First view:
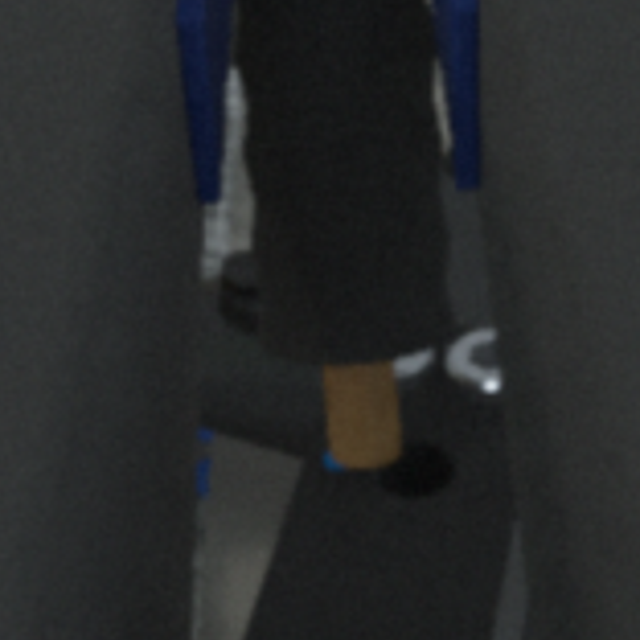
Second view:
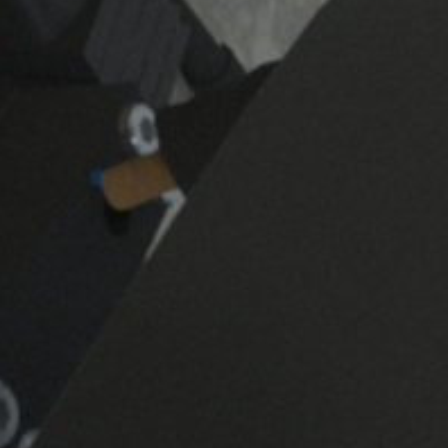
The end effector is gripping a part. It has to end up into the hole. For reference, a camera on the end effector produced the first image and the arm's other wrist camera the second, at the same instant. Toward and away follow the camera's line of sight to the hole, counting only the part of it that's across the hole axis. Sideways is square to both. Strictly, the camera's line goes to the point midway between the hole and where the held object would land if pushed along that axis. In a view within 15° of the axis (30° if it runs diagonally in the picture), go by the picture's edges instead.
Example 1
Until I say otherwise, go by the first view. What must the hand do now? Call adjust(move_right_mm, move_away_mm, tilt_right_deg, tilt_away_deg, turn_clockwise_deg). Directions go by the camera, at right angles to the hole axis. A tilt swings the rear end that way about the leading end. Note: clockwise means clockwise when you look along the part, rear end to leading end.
adjust(3.5, -0.9, 1, -21, 0)
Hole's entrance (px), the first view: [414, 469]
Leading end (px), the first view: [365, 454]
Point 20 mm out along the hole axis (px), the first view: [405, 262]
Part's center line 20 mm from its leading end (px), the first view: [346, 196]
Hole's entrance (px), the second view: [117, 213]
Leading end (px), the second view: [111, 191]
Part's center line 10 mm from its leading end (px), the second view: [184, 162]
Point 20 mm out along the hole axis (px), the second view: [266, 205]
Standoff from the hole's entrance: 1.0 mm
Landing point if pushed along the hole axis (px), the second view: [104, 191]
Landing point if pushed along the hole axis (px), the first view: [366, 464]
